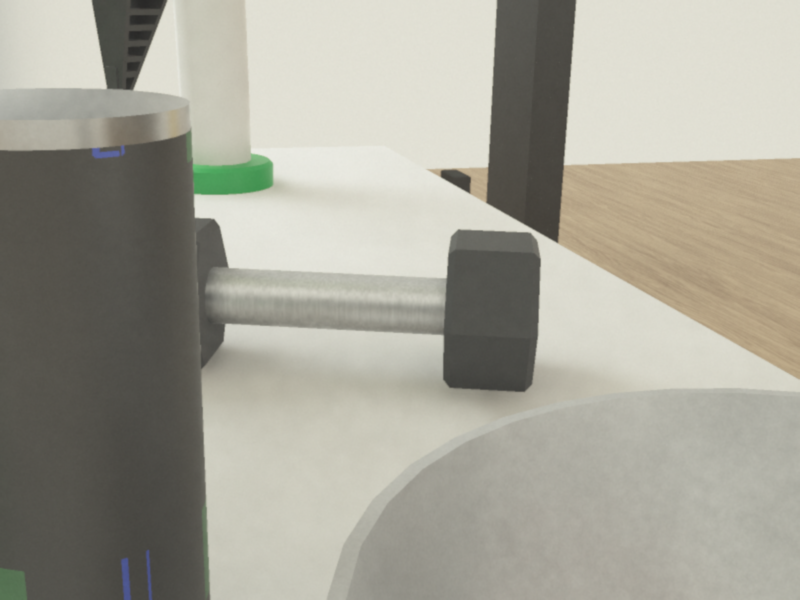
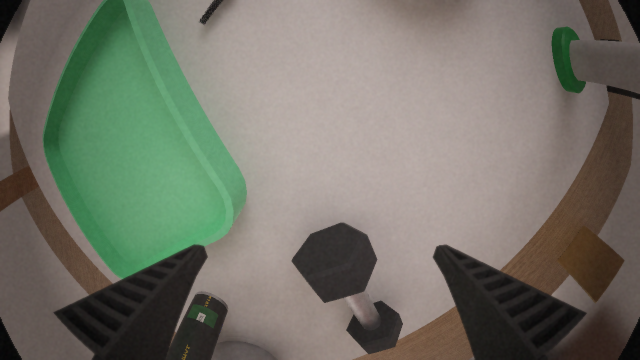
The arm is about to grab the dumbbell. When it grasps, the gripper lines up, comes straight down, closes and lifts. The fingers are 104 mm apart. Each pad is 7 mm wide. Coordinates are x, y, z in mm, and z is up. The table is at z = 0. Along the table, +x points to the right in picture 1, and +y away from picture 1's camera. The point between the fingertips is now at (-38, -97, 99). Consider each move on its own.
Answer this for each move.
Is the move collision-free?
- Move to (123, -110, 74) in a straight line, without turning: Yes
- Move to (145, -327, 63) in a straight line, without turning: No
